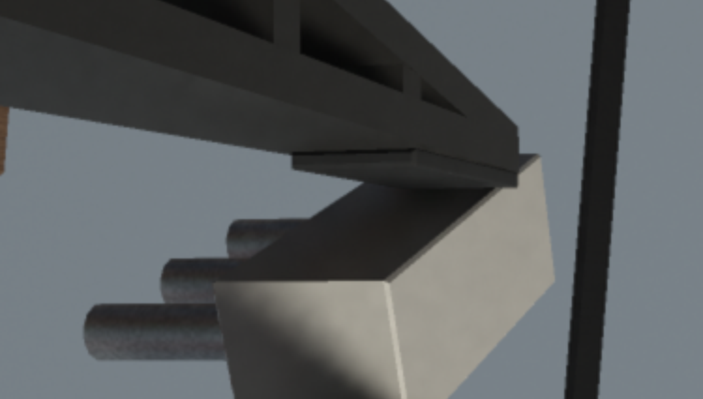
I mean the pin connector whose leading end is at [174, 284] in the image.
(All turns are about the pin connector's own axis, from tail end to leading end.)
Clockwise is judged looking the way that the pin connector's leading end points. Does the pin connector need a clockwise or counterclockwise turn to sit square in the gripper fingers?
Clockwise

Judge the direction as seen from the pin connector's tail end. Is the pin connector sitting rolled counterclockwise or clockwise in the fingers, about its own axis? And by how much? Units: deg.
20° counterclockwise

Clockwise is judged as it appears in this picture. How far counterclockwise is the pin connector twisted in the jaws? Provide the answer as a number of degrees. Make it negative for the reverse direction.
20

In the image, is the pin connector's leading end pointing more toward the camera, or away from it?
Away
